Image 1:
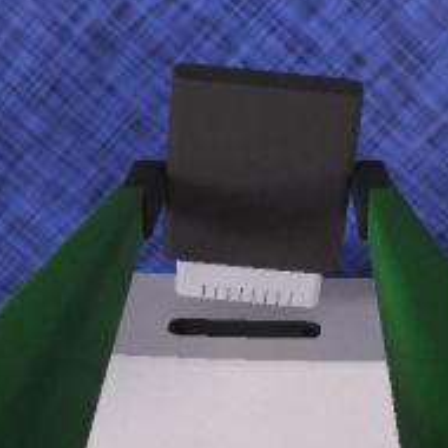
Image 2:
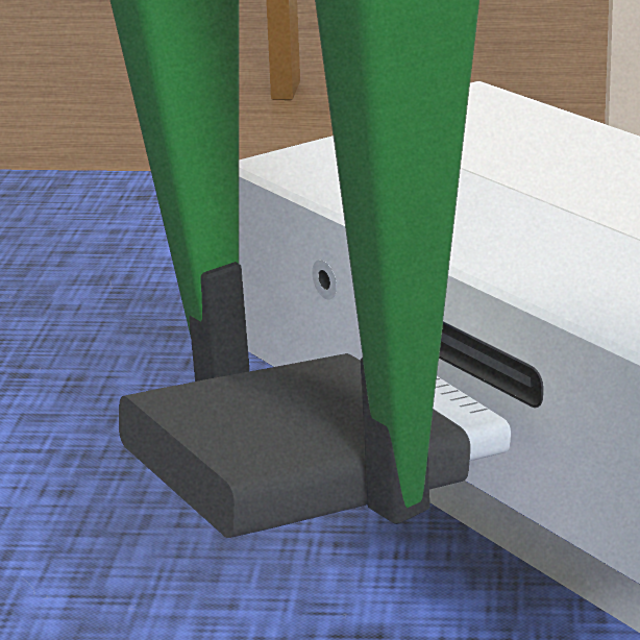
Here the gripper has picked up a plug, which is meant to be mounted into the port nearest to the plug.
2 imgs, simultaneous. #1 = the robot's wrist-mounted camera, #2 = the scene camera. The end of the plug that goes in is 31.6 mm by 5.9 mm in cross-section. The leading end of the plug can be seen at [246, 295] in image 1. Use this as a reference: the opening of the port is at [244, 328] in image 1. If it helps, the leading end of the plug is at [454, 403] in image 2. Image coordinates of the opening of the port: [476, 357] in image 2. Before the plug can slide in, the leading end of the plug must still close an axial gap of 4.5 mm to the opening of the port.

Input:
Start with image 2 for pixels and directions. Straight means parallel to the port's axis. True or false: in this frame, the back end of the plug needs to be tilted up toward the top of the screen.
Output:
False
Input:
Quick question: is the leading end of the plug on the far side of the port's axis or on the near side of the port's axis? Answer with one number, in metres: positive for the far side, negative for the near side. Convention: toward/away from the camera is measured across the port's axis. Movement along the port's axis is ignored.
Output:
0.004
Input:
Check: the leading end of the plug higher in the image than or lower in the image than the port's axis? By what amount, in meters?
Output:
lower, 0.006 m
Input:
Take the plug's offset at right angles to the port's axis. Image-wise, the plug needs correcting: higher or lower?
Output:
Higher
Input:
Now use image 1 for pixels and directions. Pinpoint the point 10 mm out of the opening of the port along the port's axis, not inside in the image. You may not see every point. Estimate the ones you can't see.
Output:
[244, 288]
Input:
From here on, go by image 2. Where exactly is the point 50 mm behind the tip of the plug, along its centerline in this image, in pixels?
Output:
[184, 461]
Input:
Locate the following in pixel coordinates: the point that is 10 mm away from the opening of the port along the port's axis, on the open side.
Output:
[429, 375]
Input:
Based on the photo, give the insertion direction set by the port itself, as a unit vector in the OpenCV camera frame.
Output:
[0.76, -0.26, 0.59]
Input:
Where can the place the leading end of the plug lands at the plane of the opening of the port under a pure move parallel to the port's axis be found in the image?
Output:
[475, 395]
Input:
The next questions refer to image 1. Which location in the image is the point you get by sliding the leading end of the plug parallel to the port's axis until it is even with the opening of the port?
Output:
[246, 312]
